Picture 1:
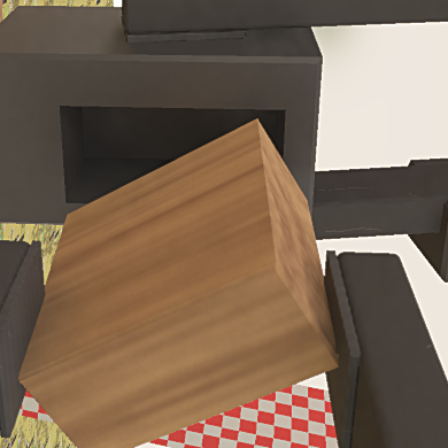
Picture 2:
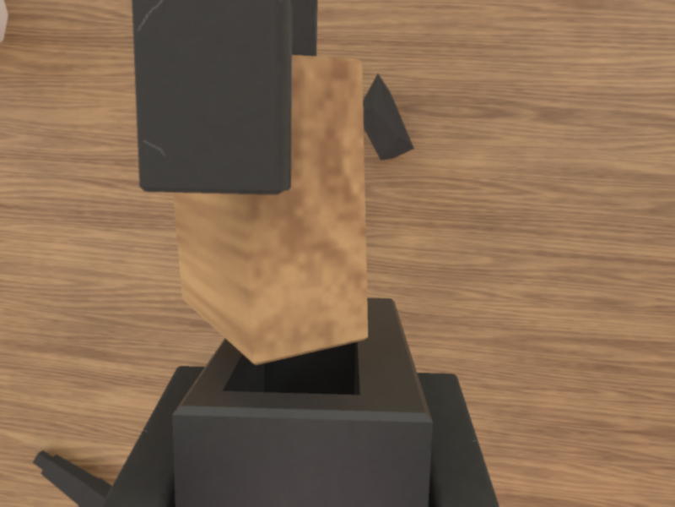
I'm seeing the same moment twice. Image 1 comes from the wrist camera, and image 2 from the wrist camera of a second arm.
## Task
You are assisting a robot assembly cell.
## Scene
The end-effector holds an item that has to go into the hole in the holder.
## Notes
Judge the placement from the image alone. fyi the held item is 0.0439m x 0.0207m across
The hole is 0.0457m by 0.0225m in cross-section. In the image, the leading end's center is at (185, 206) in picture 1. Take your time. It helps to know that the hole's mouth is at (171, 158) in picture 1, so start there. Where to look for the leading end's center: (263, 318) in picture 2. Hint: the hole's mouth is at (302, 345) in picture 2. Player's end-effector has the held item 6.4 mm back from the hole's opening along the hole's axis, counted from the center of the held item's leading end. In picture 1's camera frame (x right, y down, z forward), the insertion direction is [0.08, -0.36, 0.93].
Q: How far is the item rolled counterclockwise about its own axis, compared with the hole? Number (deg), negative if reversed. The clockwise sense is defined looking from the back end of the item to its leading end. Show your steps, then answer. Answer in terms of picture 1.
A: Across its leading end, its midline runs from (97, 248) to (279, 160)
Matched to the hole, that would run from (80, 204) to (292, 208)
So it's rolled about 30° counterclockwise
Answer: +30
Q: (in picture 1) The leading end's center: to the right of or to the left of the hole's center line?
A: Right
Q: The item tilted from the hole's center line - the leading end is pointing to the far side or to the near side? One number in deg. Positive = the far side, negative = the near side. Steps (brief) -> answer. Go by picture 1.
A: Leading end at (185, 206)
30 mm back along its center line: (179, 303)
If it were straight, that would be at (176, 295)
The difference has a component of 7.6 px to the far side
At about 5.04 px/mm, that's 7.6 / 5.04 = 1.5 mm
Its back end leans asin(1.5 / 30) = 3° that way, so its leading end points to the near side
Answer: -3
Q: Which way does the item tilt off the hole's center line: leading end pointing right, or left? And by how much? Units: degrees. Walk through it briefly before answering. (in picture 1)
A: Leading end at (185, 206)
30 mm back along its center line: (179, 303)
If it were straight, that would be at (176, 295)
The difference has a component of 4.8 px right
At about 6.06 px/mm, that's 4.8 / 6.06 = 0.8 mm
Its back end leans asin(0.8 / 30) = 2° that way, so its leading end points left
Answer: 2° left
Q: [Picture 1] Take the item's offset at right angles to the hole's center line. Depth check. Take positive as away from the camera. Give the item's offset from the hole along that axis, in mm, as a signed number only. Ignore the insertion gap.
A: +7.1
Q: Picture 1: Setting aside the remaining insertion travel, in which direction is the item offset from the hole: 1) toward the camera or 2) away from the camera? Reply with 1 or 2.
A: 2
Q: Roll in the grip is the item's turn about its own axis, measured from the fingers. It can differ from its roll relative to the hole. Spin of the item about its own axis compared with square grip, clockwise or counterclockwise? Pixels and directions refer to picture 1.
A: Counterclockwise
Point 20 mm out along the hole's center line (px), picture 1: (164, 205)
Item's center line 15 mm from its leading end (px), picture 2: (258, 243)
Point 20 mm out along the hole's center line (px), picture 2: (303, 248)
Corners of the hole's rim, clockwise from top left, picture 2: (264, 312), (356, 315), (360, 395), (222, 391)
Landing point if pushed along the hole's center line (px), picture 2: (263, 349)
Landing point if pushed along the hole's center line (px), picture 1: (186, 191)
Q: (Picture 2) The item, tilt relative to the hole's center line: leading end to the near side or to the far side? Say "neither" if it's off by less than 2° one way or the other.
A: neither
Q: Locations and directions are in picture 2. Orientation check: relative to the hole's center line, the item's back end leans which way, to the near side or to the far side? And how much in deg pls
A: 1° to the near side
